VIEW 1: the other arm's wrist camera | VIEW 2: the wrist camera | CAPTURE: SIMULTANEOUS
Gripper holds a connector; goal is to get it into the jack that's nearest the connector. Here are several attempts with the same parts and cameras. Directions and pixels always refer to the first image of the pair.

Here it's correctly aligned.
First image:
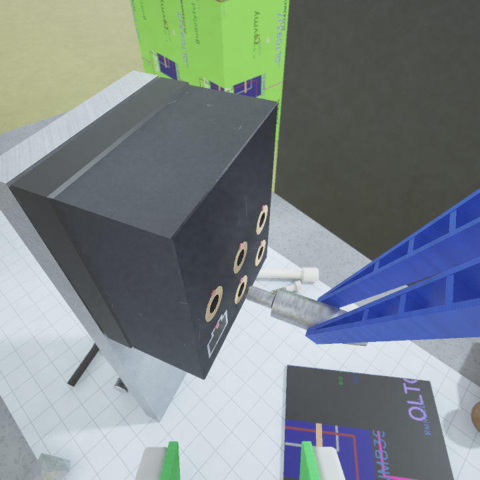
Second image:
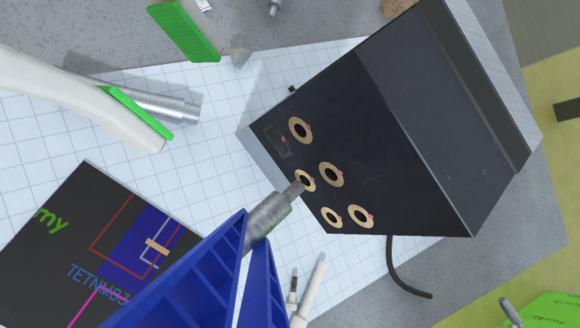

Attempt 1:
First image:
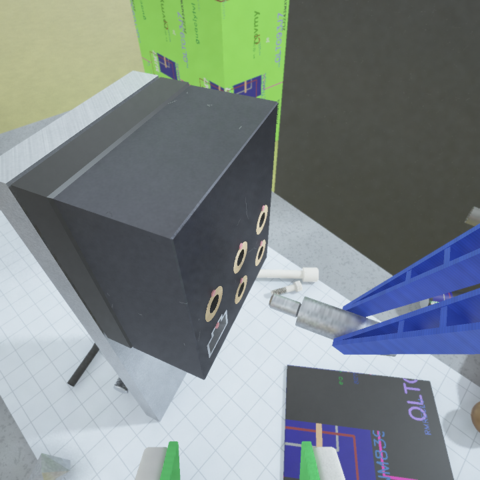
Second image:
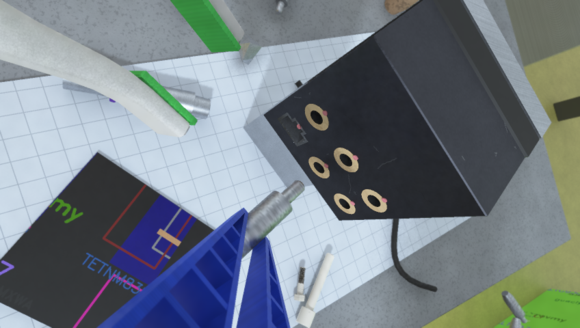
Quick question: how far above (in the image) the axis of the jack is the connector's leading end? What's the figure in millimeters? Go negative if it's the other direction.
0
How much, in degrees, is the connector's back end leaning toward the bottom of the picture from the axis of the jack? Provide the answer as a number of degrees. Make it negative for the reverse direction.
0
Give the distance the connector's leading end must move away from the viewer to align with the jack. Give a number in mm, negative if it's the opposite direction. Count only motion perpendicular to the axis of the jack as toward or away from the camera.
0

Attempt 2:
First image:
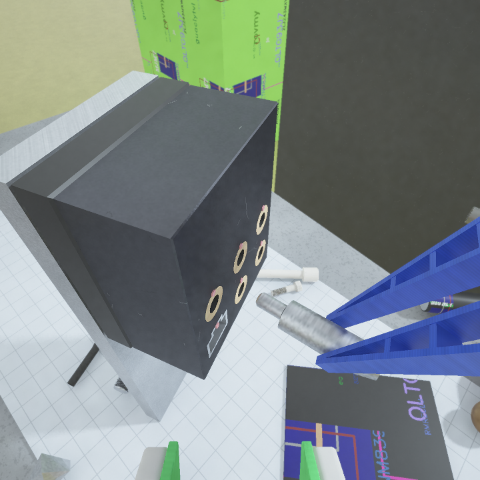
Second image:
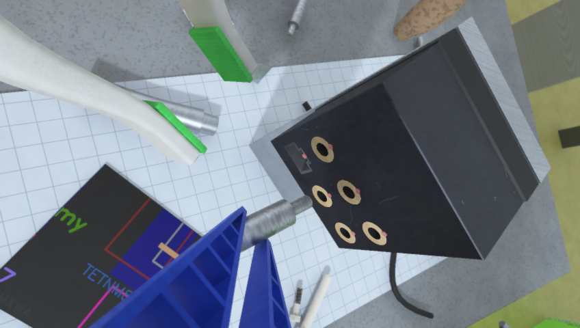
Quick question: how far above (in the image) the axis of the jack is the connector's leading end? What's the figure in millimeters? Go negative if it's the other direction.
-1
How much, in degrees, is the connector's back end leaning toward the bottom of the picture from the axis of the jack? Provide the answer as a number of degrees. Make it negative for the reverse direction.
10
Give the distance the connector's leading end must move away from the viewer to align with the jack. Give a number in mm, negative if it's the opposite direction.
5

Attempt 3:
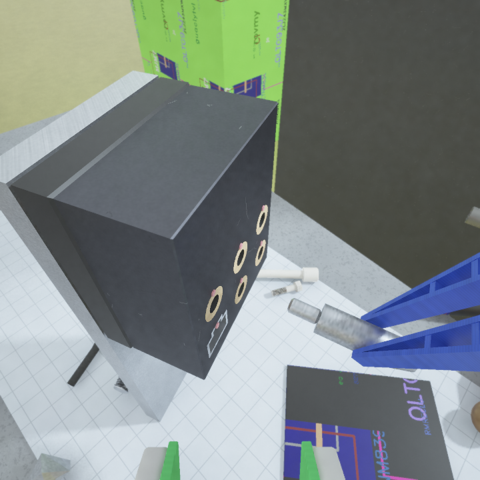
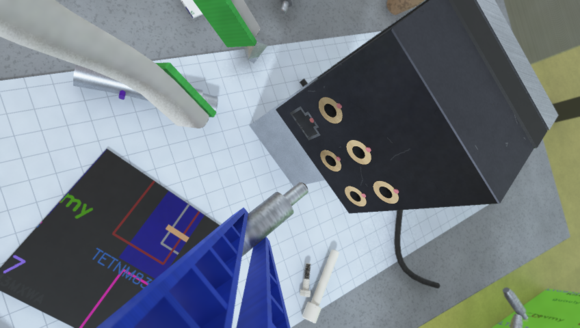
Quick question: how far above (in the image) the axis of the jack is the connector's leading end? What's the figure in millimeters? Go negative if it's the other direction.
1
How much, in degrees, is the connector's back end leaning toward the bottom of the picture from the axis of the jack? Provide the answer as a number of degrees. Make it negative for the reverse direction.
5
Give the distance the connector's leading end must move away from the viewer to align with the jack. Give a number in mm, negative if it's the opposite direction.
2

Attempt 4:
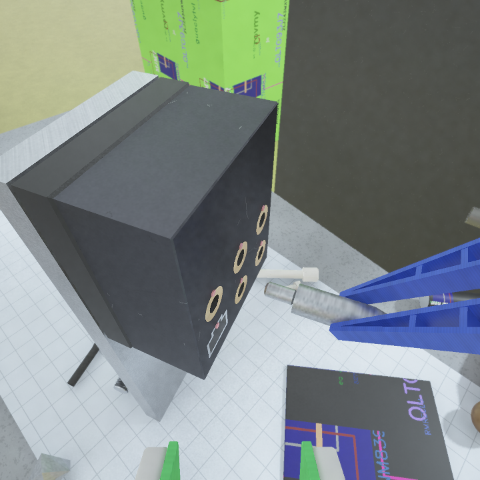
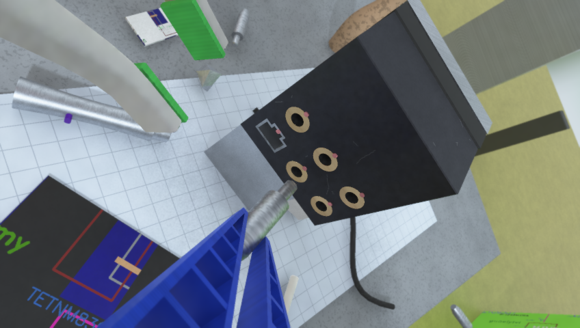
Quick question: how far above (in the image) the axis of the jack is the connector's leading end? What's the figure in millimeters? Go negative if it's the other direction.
3
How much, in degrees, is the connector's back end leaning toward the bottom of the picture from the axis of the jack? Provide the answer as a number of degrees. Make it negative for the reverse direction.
-2
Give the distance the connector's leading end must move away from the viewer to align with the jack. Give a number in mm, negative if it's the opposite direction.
2
